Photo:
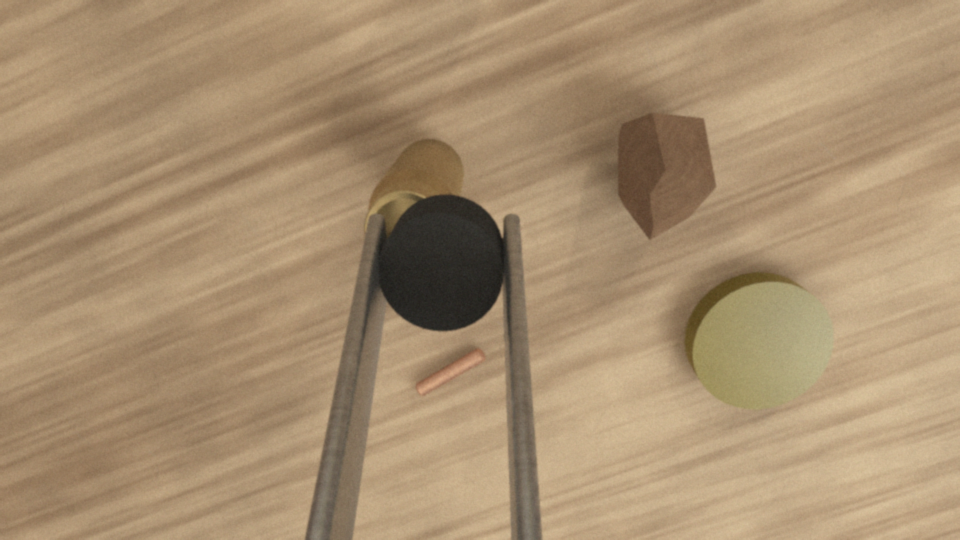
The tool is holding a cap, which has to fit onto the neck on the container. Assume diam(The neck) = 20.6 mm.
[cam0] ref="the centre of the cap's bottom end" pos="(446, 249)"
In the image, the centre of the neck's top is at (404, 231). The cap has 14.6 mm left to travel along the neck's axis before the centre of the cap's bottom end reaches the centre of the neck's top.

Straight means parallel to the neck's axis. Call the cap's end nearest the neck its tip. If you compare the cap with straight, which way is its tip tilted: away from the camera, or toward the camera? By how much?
Toward the camera, 1.5 degrees
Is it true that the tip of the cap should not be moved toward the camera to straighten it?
Yes
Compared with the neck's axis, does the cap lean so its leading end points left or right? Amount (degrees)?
1.2° right
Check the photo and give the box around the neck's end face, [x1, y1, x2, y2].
[365, 193, 444, 269]
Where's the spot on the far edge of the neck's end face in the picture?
(394, 267)
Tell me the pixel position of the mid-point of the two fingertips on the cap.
(445, 246)
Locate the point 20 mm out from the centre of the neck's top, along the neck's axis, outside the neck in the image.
(394, 255)
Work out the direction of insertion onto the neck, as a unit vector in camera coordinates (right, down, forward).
[0.01, -0.31, 0.95]
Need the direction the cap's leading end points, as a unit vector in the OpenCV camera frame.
[0.04, -0.33, 0.94]
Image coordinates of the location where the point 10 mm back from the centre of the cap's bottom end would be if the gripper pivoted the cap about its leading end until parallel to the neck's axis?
(444, 262)
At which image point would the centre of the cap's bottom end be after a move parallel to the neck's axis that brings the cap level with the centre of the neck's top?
(450, 232)
